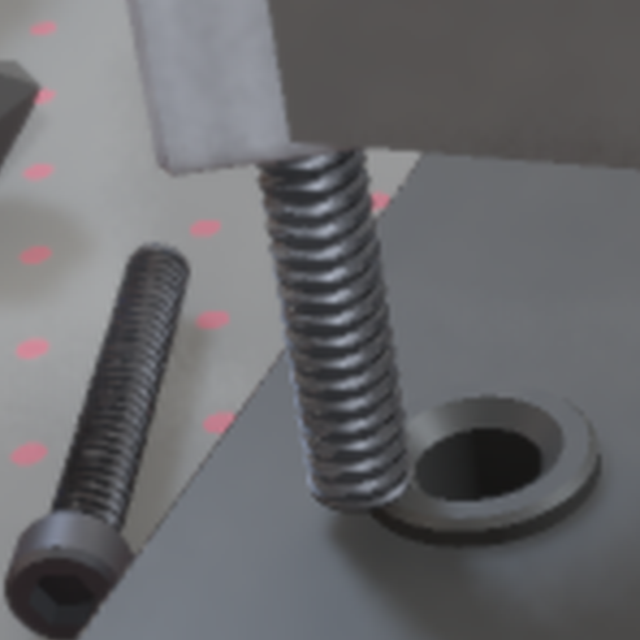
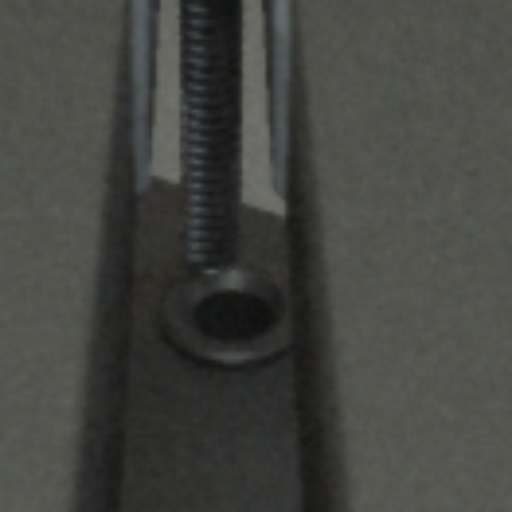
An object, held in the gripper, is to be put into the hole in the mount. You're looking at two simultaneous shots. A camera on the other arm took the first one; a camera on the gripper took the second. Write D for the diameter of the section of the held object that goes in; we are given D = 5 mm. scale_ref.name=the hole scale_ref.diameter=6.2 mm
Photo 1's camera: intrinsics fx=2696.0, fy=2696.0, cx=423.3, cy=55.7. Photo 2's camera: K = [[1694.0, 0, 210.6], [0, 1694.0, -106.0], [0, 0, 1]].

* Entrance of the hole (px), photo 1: (476, 447)
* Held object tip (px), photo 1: (362, 483)
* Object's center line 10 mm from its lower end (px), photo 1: (333, 304)
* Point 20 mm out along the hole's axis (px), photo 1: (427, 76)
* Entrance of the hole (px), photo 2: (232, 305)
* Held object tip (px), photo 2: (211, 257)
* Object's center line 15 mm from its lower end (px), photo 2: (211, 103)
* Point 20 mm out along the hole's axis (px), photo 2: (234, 91)
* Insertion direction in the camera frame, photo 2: [0.00, 0.89, 0.46]
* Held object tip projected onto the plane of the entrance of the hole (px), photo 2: (211, 258)
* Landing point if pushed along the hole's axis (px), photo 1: (362, 486)

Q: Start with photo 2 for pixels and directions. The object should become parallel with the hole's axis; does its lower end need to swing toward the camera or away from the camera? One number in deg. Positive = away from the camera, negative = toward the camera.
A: 0

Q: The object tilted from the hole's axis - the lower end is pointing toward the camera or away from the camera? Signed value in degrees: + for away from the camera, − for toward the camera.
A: 0

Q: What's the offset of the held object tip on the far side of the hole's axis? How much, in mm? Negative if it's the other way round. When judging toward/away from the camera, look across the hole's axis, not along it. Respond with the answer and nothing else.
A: +6

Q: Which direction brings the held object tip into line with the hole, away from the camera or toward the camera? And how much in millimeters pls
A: Toward, 6 mm

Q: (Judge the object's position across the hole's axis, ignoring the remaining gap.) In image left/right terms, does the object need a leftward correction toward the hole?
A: No
